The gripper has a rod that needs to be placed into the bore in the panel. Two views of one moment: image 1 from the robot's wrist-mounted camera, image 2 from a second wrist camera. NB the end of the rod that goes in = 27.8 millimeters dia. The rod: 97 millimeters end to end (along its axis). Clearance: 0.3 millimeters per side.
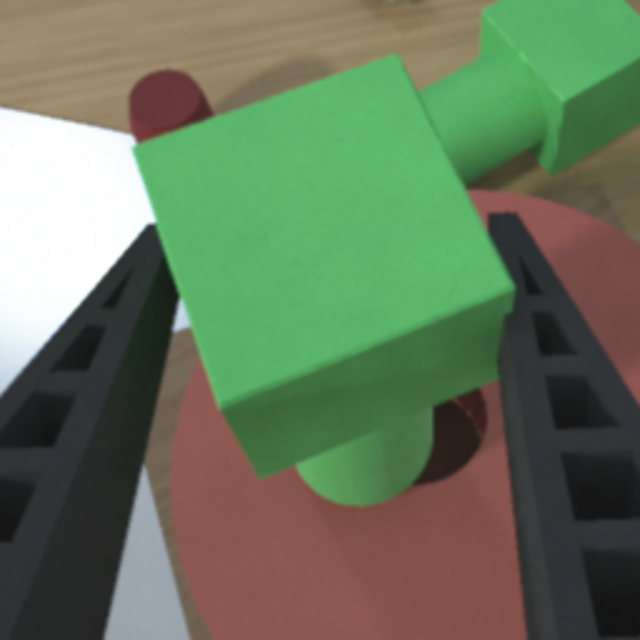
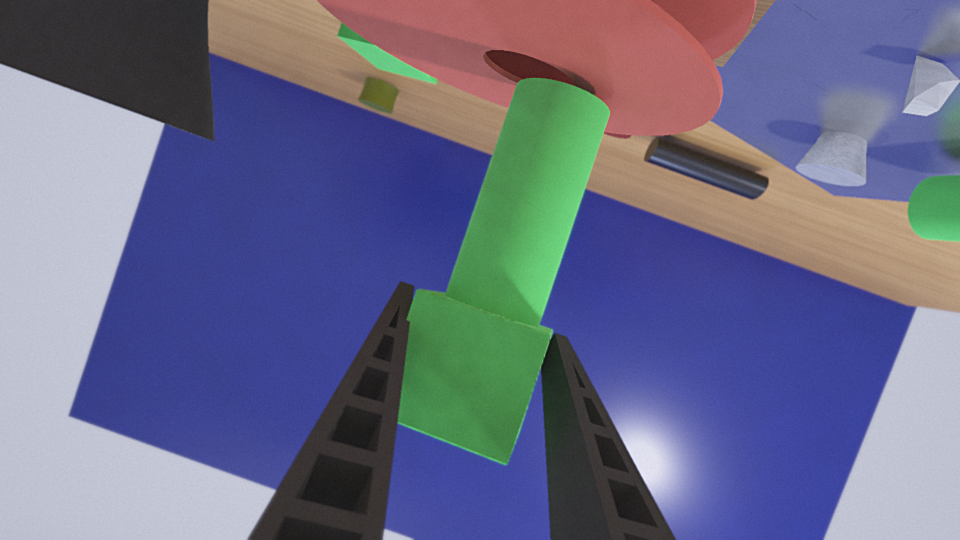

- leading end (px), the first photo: [361, 432]
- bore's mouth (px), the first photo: [417, 414]
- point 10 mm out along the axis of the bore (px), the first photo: [416, 396]
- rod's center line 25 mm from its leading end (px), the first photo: [353, 393]
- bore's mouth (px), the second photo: [529, 73]
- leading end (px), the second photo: [562, 101]
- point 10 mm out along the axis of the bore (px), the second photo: [517, 106]
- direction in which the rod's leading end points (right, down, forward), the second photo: [0.32, -0.95, 0.02]
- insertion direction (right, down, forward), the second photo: [0.34, -0.94, -0.05]
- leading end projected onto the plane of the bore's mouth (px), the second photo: [568, 84]
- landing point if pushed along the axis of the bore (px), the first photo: [362, 440]
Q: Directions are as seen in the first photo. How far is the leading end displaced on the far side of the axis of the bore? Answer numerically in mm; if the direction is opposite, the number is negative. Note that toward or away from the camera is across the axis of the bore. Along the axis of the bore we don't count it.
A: -4.2
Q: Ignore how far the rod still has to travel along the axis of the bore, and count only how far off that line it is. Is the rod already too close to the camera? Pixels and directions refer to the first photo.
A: Yes
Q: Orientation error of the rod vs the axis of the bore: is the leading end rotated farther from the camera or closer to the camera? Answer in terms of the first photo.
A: farther
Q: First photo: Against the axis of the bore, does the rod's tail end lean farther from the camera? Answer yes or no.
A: no
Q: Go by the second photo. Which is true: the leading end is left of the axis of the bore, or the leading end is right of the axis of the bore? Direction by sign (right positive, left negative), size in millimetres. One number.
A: 11.7
